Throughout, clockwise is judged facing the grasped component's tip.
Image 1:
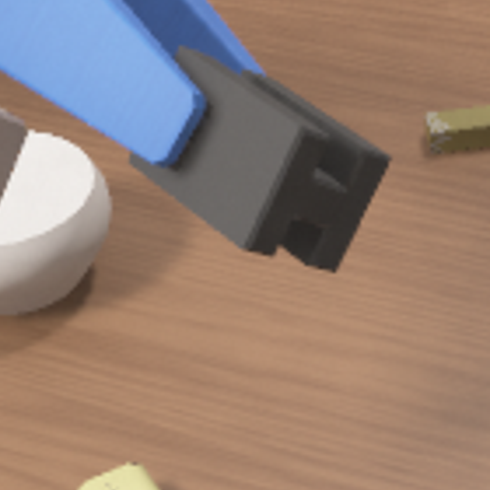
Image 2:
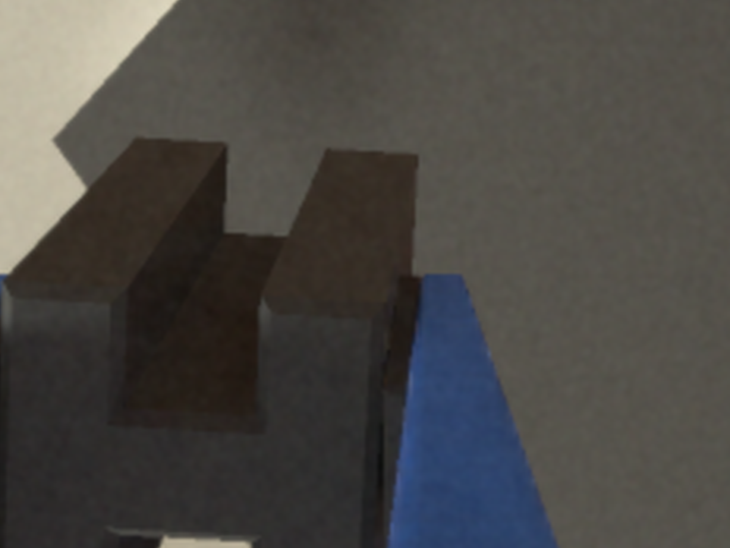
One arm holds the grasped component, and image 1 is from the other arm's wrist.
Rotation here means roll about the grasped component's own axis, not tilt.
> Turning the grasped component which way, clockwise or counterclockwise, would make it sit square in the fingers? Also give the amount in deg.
Clockwise, 3 degrees
